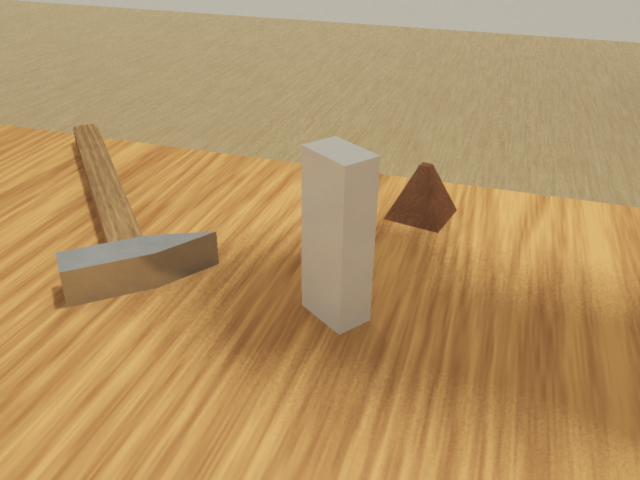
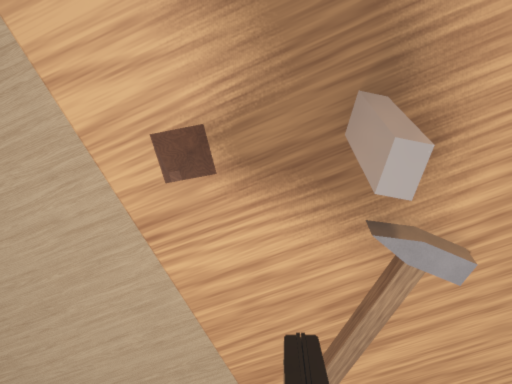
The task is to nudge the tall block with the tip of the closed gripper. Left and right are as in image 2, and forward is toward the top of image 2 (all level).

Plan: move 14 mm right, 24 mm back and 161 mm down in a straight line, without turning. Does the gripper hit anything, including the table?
No.
